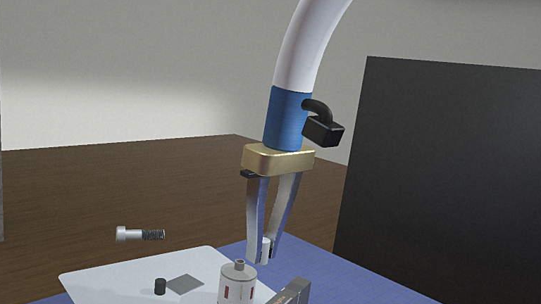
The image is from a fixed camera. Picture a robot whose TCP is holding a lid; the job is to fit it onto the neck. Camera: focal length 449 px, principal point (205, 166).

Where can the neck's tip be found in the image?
(240, 261)

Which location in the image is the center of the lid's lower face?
(260, 261)

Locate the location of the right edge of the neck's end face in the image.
(245, 261)

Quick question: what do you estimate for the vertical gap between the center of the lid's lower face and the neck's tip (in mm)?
12.2 mm

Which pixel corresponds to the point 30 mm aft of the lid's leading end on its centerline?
(262, 240)

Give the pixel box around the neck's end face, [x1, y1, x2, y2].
[234, 258, 245, 263]

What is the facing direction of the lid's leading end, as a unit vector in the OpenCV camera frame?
[-0.09, 0.96, 0.25]

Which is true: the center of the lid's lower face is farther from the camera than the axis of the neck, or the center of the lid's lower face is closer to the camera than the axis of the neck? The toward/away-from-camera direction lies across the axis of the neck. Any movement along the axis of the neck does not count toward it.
Closer

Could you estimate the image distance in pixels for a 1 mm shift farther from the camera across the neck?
0.3

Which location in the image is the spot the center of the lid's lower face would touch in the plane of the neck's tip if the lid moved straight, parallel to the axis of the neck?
(259, 270)

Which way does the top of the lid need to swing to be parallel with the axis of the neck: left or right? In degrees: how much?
0°

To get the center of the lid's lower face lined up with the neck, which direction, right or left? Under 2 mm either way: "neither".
Left

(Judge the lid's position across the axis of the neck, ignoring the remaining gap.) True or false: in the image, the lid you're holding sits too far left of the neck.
False
